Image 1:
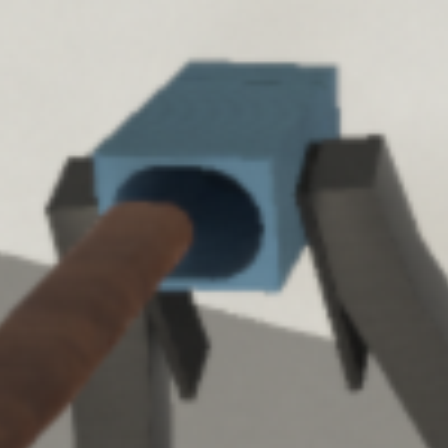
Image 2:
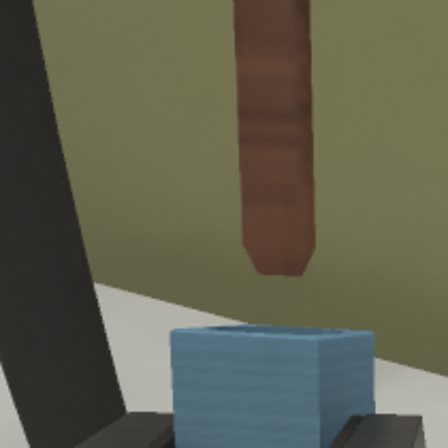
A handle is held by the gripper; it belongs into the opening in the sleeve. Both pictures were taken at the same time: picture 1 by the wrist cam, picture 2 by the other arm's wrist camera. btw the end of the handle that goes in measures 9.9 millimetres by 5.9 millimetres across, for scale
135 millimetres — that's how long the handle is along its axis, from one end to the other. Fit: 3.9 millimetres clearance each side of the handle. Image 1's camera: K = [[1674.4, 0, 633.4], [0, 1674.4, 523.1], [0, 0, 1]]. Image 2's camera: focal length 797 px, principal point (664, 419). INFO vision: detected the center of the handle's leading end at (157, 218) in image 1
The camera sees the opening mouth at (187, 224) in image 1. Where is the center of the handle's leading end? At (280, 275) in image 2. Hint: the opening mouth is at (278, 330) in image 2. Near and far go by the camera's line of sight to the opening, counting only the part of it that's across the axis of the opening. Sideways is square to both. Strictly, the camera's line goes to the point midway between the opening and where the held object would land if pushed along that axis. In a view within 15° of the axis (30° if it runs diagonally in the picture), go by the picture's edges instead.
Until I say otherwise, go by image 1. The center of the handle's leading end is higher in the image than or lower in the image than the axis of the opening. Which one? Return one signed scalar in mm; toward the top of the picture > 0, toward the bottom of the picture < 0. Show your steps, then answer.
Leading end at (157, 218), opening at (187, 224)
Gap along the axis ≈ 7.6 mm
Pushed straight in, it lands at (173, 198)
Its miss has a component of 25.8 px toward the top of the picture
Scale that way ≈ 8.5 px/mm
Offset = 25.8 / 8.5 = 3.0 mm
Answer: 3.0
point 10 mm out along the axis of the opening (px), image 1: (165, 251)
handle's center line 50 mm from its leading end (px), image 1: (4, 397)
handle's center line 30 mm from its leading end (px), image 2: (273, 52)
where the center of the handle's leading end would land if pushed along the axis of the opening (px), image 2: (281, 328)
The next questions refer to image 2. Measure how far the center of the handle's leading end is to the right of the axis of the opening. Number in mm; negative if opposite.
0.4
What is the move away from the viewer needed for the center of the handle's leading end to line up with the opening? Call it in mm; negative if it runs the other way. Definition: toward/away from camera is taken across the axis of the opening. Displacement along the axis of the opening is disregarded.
-3.2
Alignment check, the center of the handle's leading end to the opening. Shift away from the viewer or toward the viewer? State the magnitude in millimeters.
toward, 3.2 mm
